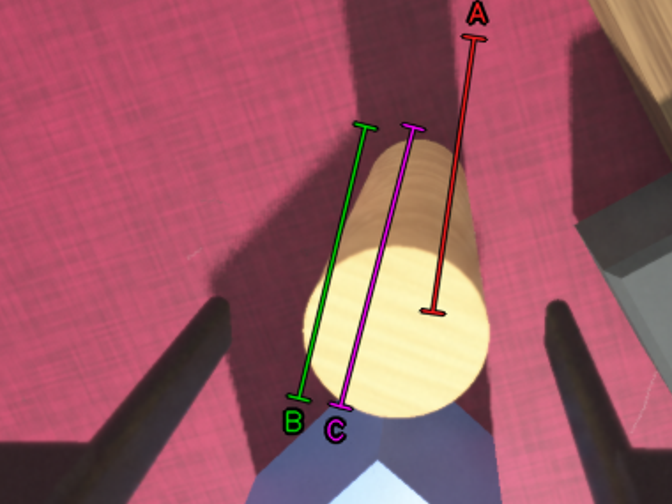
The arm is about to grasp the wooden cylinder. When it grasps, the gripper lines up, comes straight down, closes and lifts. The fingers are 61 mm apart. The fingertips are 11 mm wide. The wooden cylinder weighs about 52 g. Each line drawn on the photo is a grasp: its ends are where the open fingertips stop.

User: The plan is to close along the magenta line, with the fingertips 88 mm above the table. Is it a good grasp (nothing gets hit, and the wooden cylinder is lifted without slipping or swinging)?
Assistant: Yes.
